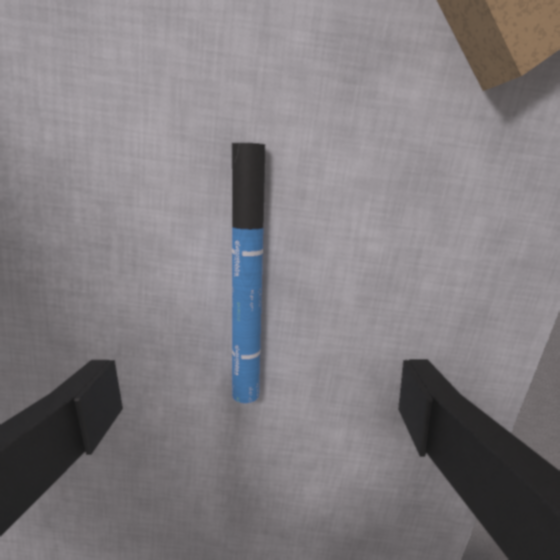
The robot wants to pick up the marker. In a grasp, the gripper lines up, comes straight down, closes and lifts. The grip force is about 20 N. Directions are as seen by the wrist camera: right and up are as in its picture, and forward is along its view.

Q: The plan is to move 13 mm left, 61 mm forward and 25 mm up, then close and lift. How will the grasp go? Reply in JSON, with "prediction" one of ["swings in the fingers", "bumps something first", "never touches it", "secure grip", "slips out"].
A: {"prediction": "never touches it"}
